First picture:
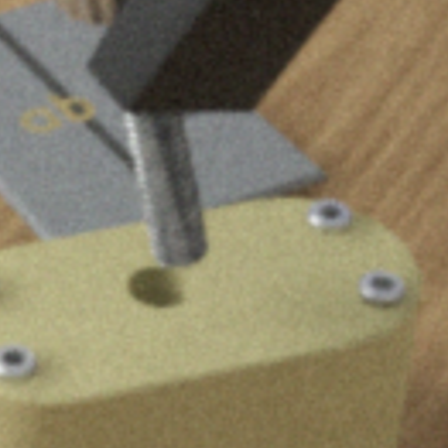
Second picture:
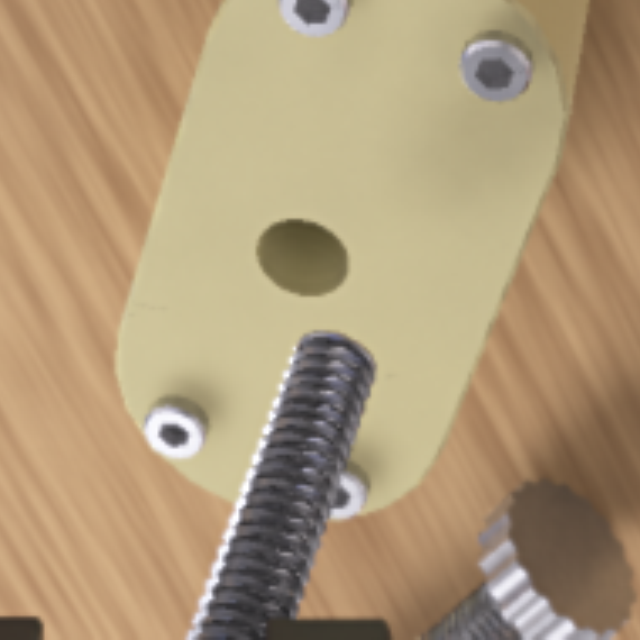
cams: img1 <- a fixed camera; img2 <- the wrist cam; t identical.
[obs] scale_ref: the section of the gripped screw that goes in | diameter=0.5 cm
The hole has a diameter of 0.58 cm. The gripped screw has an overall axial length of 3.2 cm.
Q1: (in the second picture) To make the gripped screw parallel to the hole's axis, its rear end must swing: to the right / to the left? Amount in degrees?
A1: right, 3°
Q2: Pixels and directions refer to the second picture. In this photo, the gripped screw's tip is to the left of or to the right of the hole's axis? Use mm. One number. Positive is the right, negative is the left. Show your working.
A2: Tip at [337, 356], hole at [302, 258]
Gap along the axis ≈ 6.8 mm
Pushed straight in, it lands at [360, 277]
Its miss has a component of 60.6 px to the right
Scale that way ≈ 16.55 px/mm
Offset = 60.6 / 16.55 = 3.7 mm
So: 3.7
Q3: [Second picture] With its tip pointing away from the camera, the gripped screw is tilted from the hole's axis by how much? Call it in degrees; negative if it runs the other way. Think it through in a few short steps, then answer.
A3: If it were straight, the gripped screw would be seen about 44° from end-on
It's seen about 56° from end-on
Its rear end leans 56 - 44 = 12° further from the camera, so its tip points nearer to the camera
So: -12
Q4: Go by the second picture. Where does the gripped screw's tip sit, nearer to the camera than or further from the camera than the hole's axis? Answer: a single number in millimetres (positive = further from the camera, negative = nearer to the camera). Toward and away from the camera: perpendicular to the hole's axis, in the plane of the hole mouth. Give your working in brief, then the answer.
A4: The second picture: tip at [337, 356], hole at [302, 258]
The first picture: tip at [181, 251], hole at [159, 286]
Let g be the gap along the axis, d the offset away from the second picture's camera, and s the offset to the right in the second picture
s ≈ 3.7 mm
In the second picture it looks 4.5 mm out along the axis: 0.66 g + 0.75 d - 0.02 s = 4.5
In the first picture it looks 3.2 mm out along the axis: 0.77 g - 0.28 d - 0.57 s = 3.2
Solving: g = 6.9 mm, d = 0.0 mm
So: 0.0
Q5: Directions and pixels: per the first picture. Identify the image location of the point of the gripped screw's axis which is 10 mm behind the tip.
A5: [163, 163]
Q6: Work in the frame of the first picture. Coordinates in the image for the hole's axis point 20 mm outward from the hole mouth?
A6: [174, 104]
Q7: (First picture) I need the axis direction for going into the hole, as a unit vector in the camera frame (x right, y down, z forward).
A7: [0.03, 0.80, 0.60]
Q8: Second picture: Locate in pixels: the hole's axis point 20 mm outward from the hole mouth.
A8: [220, 510]
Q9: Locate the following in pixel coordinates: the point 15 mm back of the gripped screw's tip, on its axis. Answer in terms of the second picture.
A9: [254, 593]
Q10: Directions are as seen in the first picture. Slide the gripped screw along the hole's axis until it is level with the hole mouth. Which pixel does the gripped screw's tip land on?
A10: [176, 311]
